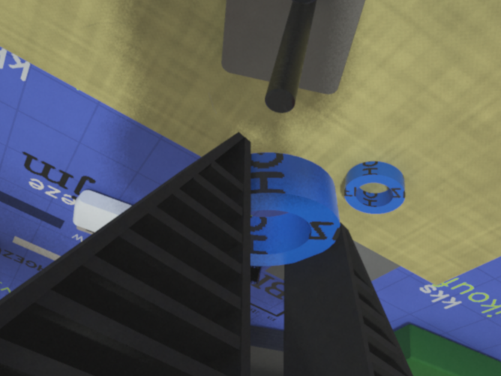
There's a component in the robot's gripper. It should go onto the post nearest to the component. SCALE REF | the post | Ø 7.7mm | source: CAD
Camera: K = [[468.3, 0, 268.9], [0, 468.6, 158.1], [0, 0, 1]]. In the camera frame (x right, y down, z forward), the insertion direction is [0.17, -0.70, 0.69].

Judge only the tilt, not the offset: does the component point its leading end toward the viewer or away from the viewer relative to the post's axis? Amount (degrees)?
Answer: Toward, 5 degrees

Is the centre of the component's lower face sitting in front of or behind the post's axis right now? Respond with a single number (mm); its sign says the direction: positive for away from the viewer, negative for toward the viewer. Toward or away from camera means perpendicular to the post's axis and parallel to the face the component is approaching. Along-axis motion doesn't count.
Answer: -2.2

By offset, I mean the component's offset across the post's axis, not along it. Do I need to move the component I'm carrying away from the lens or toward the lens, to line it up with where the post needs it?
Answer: I need to move it away from the lens.

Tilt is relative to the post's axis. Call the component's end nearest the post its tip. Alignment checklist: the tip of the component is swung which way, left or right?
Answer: left

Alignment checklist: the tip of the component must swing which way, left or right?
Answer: right

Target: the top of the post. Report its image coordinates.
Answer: (279, 102)

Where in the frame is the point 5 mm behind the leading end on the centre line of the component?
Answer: (265, 216)

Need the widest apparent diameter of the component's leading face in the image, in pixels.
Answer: 139 px

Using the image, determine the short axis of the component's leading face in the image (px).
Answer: 78 px

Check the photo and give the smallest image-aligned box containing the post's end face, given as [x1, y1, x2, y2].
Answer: [266, 92, 292, 112]

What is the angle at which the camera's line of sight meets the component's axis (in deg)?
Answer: 57 degrees

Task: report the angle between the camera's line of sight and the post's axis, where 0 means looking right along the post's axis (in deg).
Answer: 39 degrees

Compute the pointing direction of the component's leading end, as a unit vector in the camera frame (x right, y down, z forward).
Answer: [-0.03, -0.79, 0.61]

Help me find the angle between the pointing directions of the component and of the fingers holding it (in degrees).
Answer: 10 degrees

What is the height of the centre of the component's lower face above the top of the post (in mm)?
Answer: 31.6 mm

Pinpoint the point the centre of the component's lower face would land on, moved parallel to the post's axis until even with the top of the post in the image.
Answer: (287, 97)
